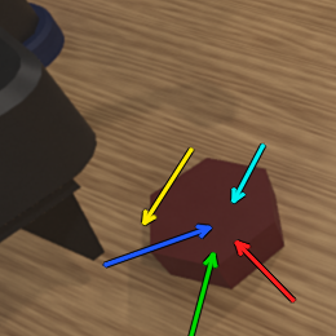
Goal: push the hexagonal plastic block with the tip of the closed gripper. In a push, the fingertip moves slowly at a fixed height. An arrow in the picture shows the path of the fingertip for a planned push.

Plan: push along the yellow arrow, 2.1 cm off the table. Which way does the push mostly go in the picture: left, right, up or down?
down

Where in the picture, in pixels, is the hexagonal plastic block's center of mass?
(219, 221)

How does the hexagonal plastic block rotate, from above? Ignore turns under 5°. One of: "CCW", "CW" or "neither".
CCW
